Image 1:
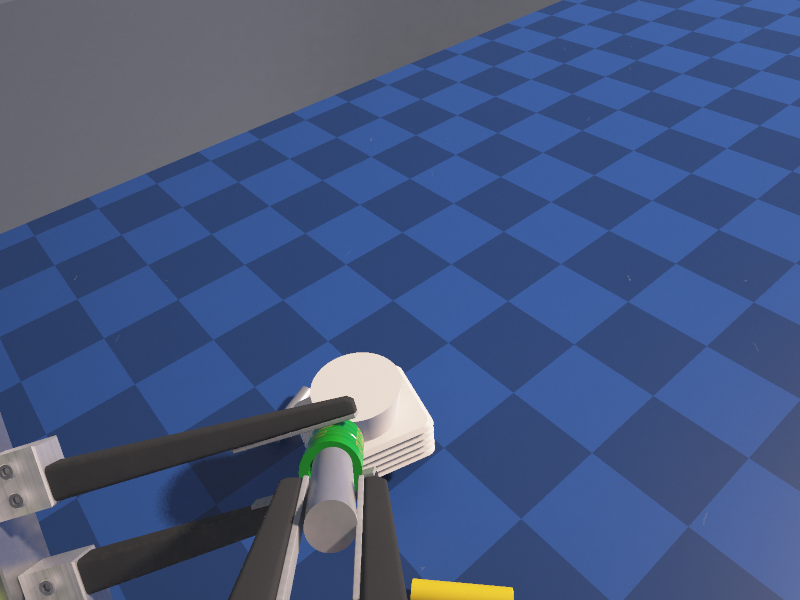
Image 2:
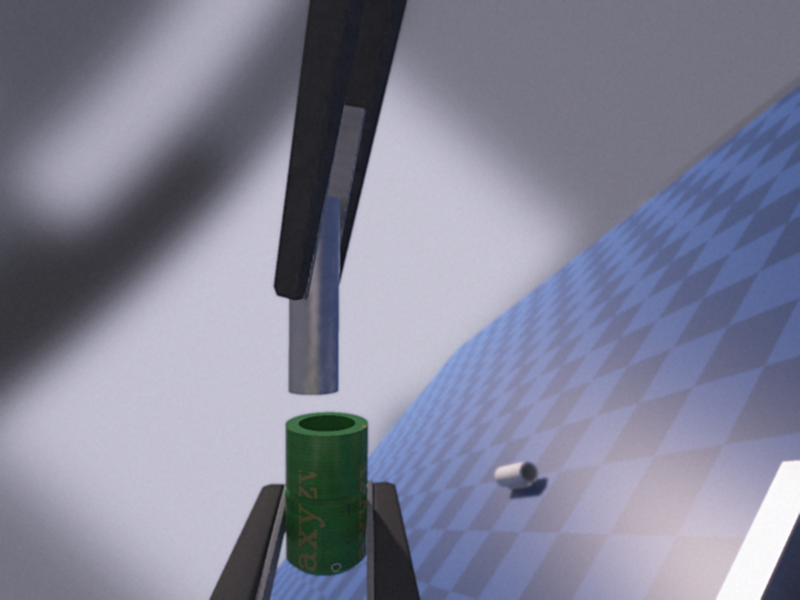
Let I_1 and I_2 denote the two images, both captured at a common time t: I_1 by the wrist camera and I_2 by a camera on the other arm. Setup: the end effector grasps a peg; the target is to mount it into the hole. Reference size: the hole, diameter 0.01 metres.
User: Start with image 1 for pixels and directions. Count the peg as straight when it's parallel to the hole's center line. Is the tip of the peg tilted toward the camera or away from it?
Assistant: away
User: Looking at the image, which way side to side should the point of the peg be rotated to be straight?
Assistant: Right
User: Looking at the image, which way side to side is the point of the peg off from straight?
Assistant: Left
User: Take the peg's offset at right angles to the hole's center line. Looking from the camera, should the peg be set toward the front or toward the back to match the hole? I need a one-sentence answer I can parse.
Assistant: It should be set toward the back.
